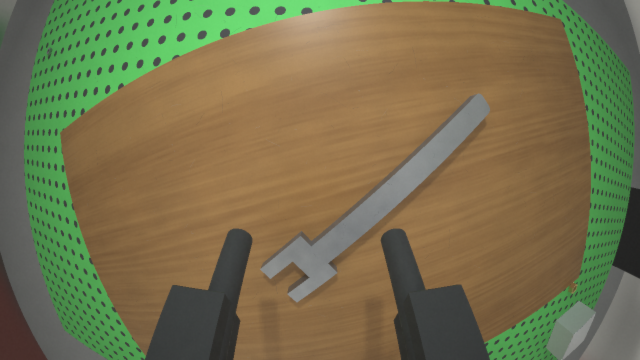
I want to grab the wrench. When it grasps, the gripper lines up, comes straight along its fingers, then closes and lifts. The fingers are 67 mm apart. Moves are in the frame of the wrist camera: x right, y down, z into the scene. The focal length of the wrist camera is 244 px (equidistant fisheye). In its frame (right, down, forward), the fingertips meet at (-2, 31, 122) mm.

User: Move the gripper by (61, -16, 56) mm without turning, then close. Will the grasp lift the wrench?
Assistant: No.
